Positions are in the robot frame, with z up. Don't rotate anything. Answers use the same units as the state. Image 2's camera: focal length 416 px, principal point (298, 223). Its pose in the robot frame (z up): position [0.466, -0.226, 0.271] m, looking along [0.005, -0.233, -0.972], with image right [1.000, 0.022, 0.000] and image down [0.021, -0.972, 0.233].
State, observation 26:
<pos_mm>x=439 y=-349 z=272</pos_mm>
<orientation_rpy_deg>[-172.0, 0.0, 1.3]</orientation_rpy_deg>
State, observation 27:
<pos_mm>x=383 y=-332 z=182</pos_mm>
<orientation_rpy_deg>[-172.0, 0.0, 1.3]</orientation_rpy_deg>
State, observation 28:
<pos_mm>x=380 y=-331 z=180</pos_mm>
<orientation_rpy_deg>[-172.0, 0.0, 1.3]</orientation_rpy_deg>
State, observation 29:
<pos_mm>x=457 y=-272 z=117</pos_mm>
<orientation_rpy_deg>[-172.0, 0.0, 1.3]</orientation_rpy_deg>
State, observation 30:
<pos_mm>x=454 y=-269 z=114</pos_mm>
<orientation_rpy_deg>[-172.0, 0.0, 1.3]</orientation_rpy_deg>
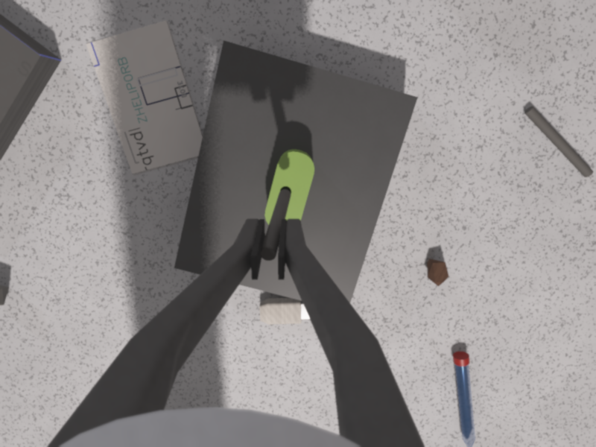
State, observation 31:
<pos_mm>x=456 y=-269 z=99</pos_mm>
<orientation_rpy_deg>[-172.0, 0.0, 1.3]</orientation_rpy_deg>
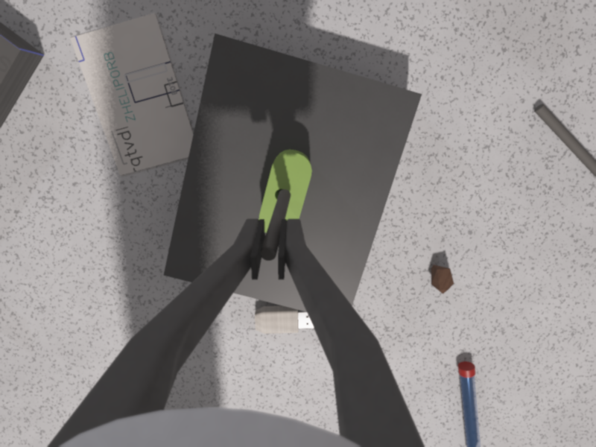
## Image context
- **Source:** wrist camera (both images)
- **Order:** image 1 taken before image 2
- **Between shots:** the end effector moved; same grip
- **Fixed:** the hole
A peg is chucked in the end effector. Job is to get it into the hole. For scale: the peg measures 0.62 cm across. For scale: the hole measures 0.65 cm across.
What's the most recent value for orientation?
[-172.0, 0.0, 1.3]
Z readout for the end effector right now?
99
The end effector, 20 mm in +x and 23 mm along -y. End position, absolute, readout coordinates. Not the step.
x=476 y=-292 z=99
